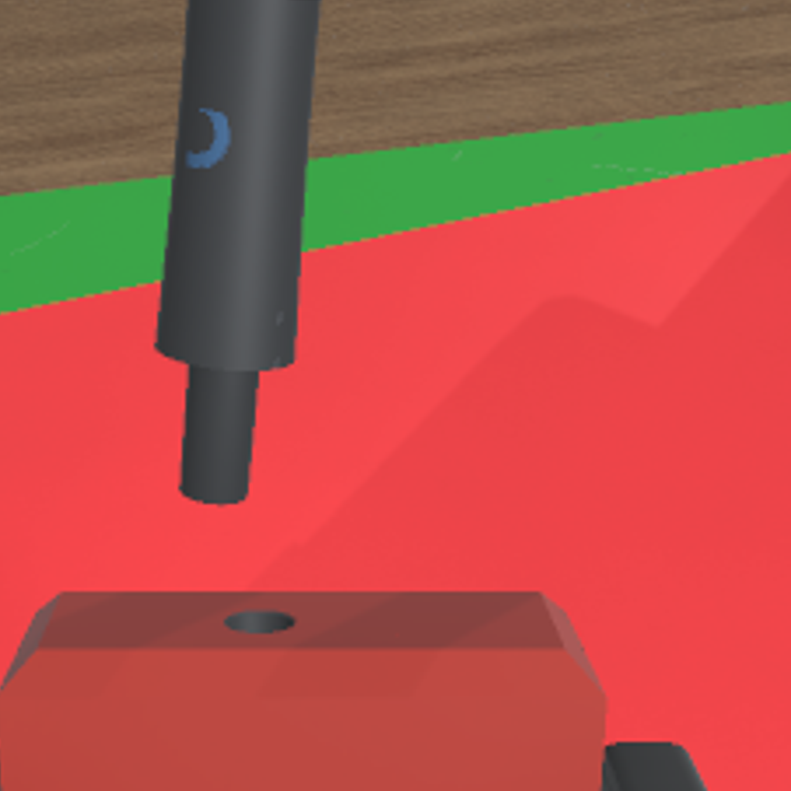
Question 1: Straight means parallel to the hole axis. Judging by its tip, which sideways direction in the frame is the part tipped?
Left
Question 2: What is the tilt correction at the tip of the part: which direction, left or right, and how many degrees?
Right, 5.6°
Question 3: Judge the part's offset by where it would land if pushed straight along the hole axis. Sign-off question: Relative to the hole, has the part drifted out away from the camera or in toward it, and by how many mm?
In toward the camera, 9 mm
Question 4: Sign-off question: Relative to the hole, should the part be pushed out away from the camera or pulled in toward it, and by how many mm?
Out away from the camera, 9 mm
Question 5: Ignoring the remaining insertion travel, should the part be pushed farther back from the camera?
Yes.
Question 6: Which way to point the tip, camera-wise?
Toward the camera.
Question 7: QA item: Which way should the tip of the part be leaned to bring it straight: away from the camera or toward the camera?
The tip should be leaned 4.2° toward the camera.
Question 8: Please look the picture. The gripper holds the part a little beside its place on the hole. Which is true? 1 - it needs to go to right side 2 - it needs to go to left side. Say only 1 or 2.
1
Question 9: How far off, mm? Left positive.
3 mm
